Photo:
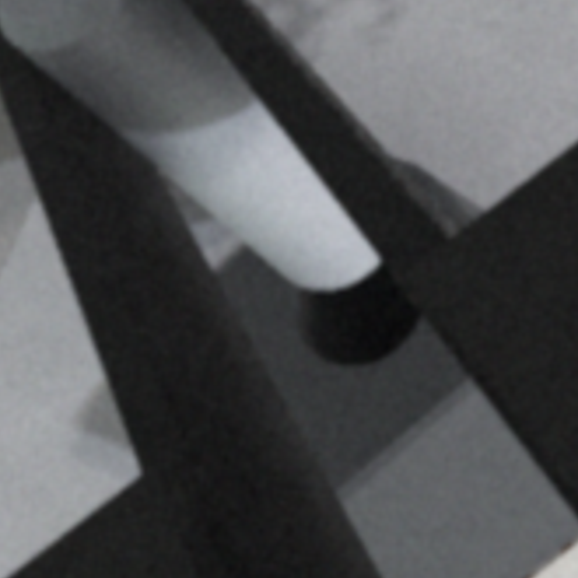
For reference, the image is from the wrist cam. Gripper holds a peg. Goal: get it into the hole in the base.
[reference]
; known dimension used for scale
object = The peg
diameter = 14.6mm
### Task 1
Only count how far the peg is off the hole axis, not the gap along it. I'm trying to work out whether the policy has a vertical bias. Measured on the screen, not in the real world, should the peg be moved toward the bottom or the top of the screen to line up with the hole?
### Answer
Bottom
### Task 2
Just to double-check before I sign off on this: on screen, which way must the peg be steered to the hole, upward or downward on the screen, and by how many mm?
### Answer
Downward, 5 mm
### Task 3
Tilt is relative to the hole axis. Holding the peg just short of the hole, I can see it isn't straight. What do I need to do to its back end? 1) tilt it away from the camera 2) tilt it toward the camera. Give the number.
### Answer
1
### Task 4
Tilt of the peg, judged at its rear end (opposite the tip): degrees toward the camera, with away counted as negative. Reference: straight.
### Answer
3°
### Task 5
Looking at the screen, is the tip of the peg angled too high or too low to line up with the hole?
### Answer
Too low
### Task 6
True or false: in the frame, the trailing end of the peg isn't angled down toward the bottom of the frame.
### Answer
True
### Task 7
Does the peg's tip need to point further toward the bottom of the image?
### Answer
No
